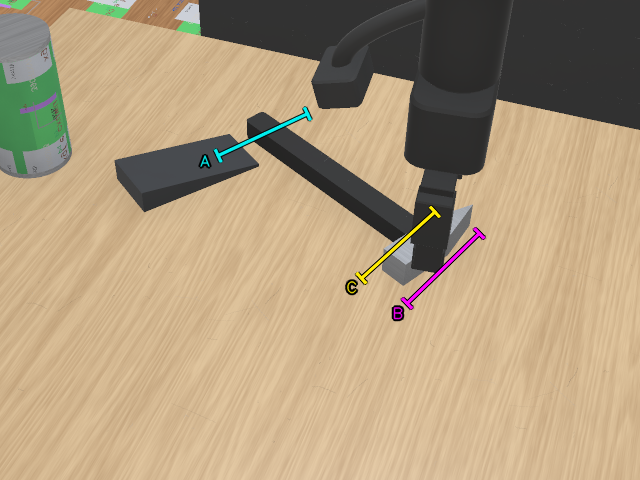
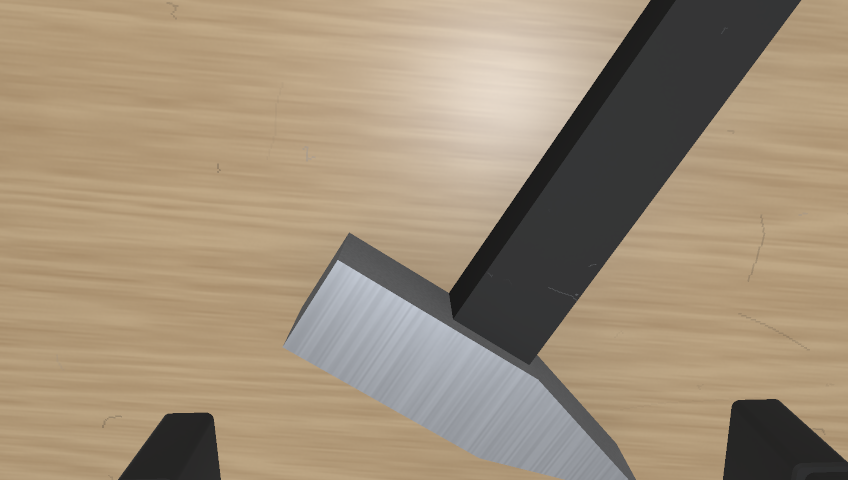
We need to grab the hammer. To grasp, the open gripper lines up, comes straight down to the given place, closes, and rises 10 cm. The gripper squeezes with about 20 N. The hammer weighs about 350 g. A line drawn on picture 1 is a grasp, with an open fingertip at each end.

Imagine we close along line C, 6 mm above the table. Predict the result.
It's held firmly, and lifts cleanly.
